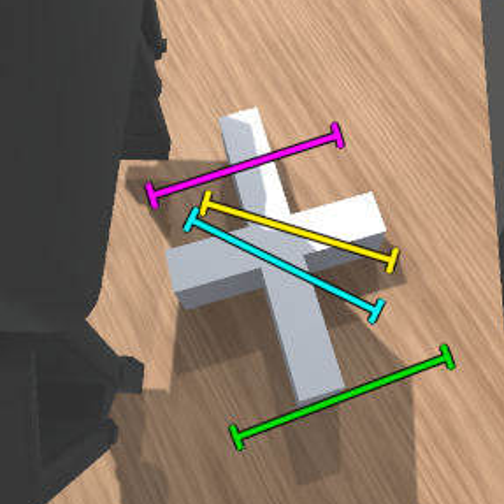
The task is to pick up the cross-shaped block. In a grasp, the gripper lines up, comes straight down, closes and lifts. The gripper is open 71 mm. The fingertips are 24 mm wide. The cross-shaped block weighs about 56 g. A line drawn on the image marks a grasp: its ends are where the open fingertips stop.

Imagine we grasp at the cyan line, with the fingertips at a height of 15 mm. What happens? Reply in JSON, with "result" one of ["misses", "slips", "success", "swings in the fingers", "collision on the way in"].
{"result": "success"}
